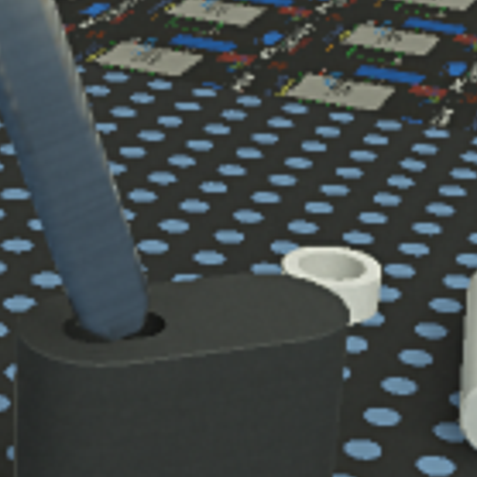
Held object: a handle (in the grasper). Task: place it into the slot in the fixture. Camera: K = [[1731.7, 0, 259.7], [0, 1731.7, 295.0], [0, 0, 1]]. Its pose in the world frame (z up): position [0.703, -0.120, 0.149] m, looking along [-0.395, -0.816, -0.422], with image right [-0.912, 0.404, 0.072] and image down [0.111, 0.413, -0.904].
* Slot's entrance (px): (114,325)
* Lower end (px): (122,331)
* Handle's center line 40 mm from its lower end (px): (32,72)
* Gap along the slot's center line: 2.4 mm
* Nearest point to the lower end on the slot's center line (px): (114,310)
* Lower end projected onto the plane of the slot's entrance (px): (121,347)
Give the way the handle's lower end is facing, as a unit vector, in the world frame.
[-0.34, -0.01, -0.94]
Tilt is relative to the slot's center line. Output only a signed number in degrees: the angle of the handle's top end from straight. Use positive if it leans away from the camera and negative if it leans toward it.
-8
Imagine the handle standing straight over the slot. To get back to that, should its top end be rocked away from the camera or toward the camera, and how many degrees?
Away from the camera, 8 degrees.
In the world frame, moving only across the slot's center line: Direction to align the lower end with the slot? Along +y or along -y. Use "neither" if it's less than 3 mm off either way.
-y
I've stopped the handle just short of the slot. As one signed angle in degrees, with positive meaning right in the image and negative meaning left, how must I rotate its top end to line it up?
18°
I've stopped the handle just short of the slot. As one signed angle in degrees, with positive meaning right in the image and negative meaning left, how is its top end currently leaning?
-18°
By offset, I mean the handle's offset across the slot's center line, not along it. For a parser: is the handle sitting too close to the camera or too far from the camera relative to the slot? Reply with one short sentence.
It is too close to the camera.
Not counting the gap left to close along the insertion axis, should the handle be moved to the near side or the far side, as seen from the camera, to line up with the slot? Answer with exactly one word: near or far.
far
